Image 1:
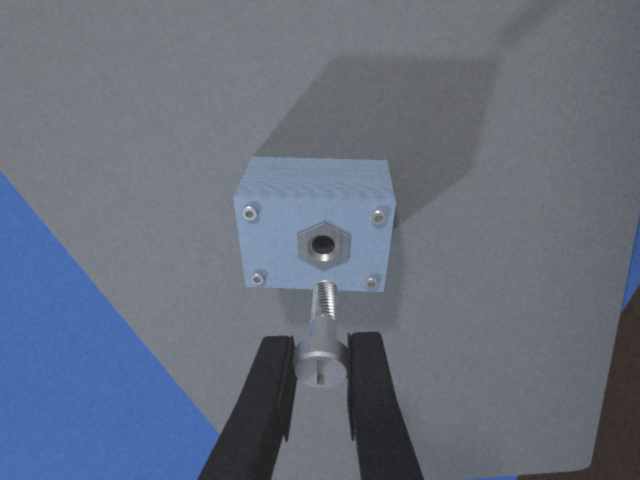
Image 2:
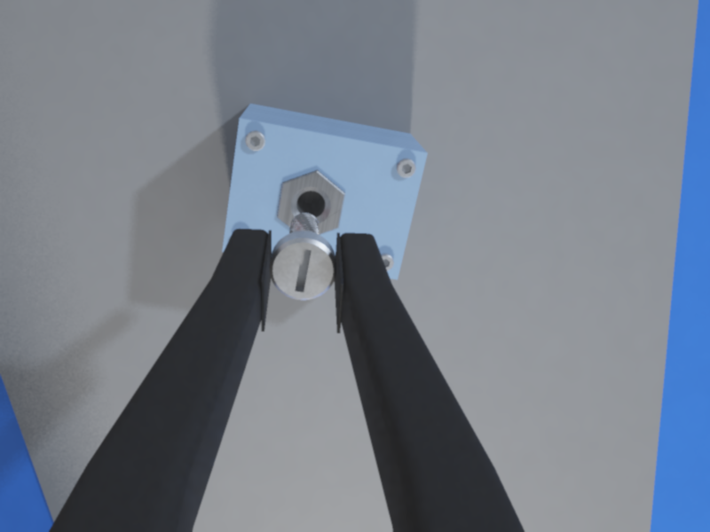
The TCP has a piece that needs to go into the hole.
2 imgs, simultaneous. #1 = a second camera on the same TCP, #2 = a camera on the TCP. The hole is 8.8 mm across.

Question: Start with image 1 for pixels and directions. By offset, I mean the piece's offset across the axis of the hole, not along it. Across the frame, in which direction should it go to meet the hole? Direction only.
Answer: left

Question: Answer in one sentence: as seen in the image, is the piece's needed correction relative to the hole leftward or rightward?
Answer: Its needed correction is leftward.
